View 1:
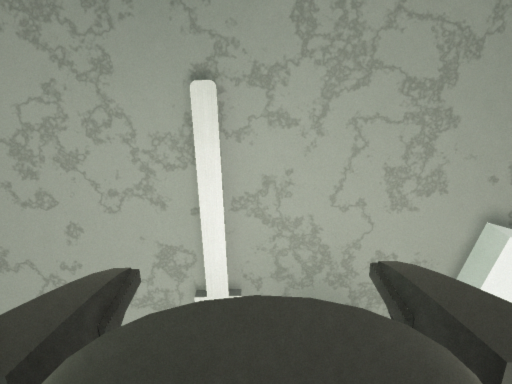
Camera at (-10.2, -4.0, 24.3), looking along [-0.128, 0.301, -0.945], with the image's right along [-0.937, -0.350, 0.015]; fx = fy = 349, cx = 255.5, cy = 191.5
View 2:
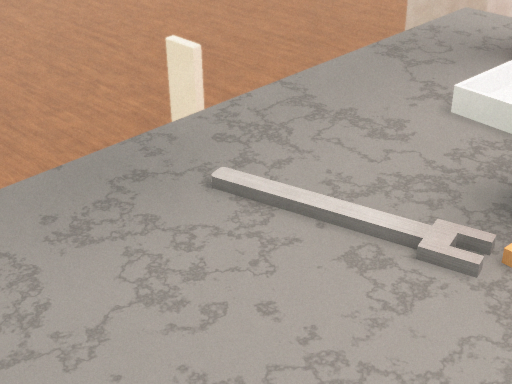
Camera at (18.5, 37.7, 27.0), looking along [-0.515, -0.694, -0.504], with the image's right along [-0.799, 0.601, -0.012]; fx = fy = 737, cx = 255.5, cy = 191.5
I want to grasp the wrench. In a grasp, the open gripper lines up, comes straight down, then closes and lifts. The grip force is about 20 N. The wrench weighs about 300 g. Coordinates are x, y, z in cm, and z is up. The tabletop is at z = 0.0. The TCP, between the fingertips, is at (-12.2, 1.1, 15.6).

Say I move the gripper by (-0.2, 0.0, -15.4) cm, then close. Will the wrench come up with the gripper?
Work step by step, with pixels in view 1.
Open fingertips: (208, 155) and (301, 153)
Their height above the table: 0.2 cm
Way in: a finger hits the wrench at (204, 155).
Answer: No.

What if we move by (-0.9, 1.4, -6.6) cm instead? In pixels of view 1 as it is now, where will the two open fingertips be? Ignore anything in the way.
(192, 230) and (329, 226)

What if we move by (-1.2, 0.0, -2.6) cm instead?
(193, 244) and (374, 240)

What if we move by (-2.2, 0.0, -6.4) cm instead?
(227, 213) and (367, 210)

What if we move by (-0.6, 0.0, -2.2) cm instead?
(176, 245) and (364, 240)

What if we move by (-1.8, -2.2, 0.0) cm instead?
(225, 231) and (462, 225)

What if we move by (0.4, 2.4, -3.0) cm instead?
(138, 279) and (308, 275)

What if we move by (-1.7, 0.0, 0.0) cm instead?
(197, 291) and (420, 286)
